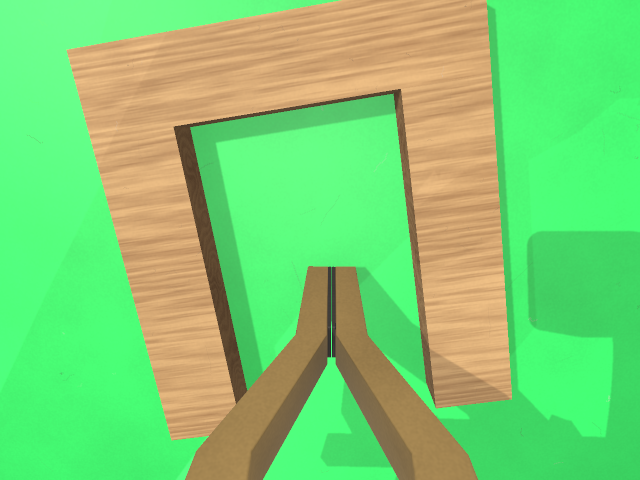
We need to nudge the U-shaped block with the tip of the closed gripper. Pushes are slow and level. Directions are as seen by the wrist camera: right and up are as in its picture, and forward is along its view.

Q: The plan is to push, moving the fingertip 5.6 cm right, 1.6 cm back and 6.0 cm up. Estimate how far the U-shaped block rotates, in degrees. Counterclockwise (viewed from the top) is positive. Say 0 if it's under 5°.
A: 25
